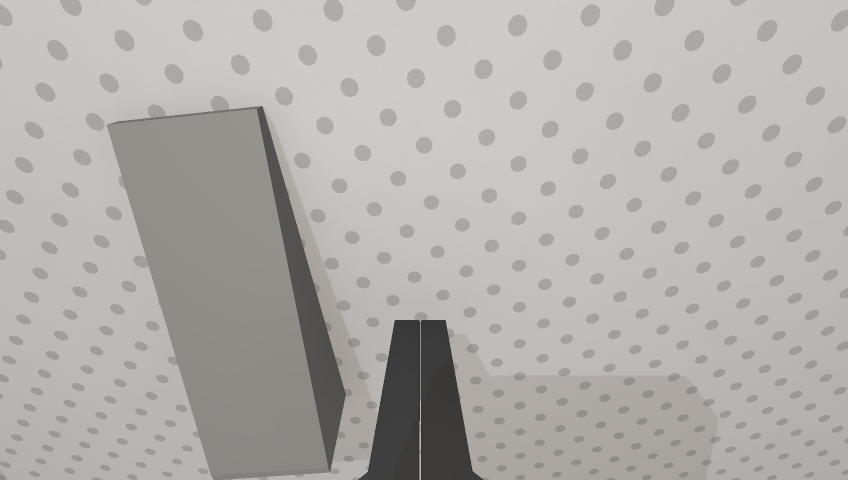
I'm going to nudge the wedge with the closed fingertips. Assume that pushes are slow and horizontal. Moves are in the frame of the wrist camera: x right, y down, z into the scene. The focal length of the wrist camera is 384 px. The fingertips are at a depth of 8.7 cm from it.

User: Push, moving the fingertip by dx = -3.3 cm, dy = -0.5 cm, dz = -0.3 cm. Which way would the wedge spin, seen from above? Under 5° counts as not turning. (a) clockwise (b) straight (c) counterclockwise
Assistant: c
